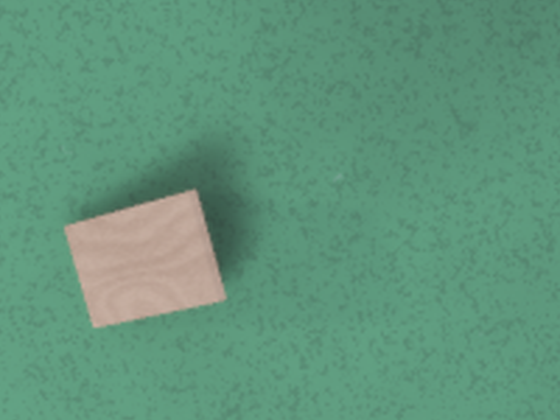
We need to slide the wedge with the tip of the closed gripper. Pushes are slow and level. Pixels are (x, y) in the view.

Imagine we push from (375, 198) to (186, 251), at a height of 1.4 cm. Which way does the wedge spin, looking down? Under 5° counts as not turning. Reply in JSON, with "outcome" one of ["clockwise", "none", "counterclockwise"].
{"outcome": "none"}
